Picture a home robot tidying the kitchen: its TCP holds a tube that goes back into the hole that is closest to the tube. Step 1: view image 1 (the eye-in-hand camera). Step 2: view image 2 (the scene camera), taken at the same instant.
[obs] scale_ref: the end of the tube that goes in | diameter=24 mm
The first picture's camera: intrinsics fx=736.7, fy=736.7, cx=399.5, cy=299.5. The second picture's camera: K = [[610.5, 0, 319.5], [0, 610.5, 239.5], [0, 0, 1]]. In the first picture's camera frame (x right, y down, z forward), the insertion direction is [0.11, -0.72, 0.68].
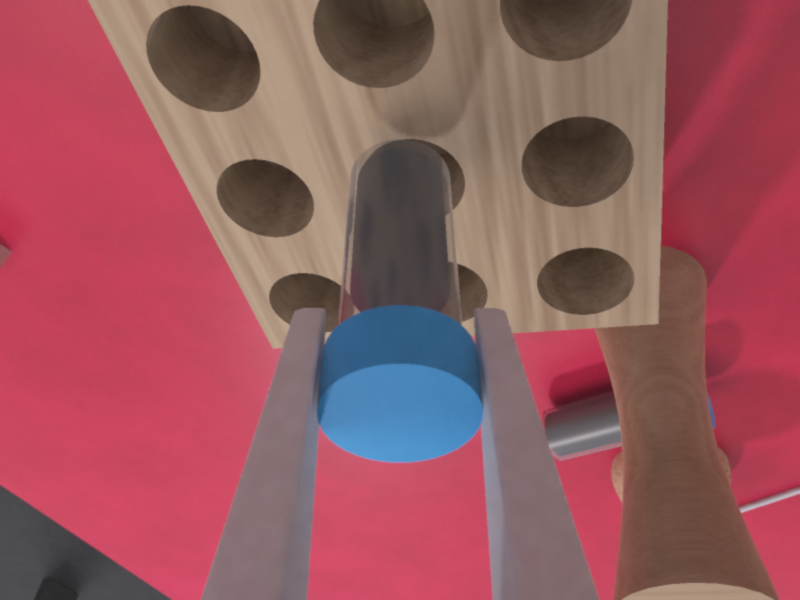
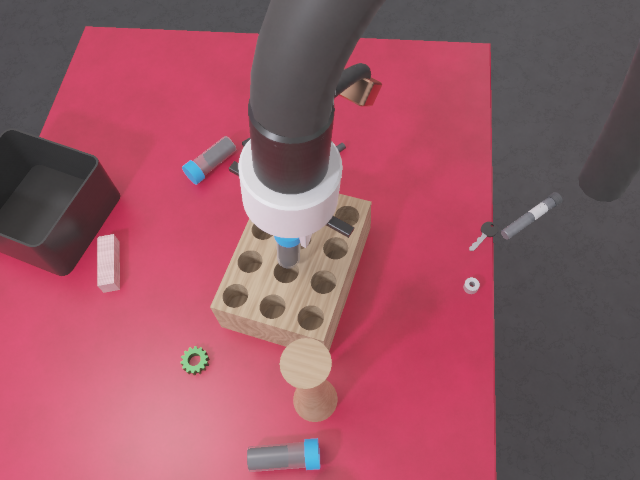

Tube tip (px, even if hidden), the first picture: (400, 179)
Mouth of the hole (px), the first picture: (413, 183)
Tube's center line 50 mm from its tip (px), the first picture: (400, 333)
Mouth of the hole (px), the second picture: (286, 271)
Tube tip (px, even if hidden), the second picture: (288, 258)
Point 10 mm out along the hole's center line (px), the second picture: (285, 267)
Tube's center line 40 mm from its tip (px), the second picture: (288, 241)
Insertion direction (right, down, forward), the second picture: [0.06, 0.48, 0.88]
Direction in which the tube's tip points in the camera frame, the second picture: [-0.05, 0.44, 0.89]
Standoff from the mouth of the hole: 11.9 mm
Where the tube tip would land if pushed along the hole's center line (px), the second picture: (289, 263)
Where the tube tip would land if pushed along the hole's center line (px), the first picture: (405, 150)
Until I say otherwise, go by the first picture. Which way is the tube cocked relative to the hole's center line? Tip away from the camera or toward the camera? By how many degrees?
Away, 2 degrees
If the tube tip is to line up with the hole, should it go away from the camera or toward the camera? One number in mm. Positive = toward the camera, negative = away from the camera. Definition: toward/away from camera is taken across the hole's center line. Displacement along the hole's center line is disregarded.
-9.5
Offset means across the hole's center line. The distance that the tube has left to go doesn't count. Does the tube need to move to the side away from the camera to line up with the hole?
Yes
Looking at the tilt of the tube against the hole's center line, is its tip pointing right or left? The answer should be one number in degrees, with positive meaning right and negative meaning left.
-6
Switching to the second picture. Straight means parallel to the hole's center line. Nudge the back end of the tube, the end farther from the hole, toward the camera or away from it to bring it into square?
Away from it
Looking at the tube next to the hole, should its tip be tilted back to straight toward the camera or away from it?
Its tip should be tilted back toward the camera.
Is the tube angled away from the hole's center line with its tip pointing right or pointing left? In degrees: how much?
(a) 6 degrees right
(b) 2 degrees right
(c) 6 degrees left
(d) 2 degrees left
c
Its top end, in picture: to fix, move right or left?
left
